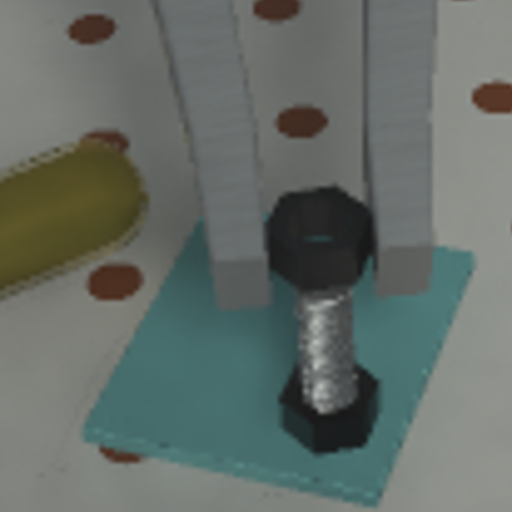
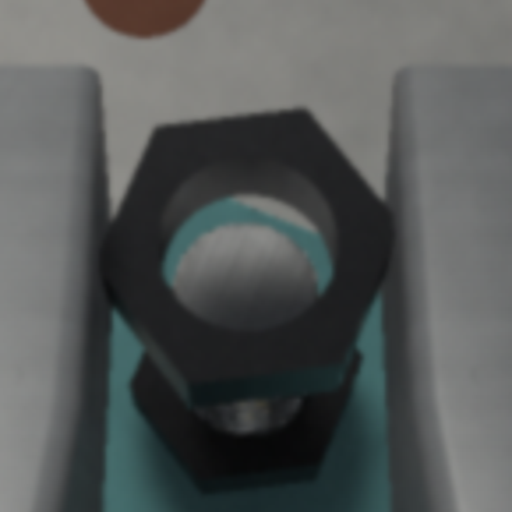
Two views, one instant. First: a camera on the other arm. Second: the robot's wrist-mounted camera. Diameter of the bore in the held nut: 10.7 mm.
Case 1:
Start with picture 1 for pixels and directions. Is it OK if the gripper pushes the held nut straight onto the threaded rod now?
Yes. It's lined up and straight, so push it straight on.
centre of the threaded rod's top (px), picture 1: (322, 284)
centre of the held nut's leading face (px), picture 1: (320, 257)
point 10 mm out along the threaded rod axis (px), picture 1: (320, 240)
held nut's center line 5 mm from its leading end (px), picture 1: (319, 235)
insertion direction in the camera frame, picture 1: [0.04, 0.68, 0.73]
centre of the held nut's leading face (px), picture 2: (247, 276)
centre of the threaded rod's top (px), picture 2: (245, 292)
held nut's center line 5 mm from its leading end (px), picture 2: (247, 257)
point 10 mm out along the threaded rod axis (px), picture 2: (245, 255)
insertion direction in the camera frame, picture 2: [0.00, 0.25, 0.97]
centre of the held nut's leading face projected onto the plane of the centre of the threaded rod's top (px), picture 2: (247, 297)
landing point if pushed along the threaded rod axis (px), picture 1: (322, 282)
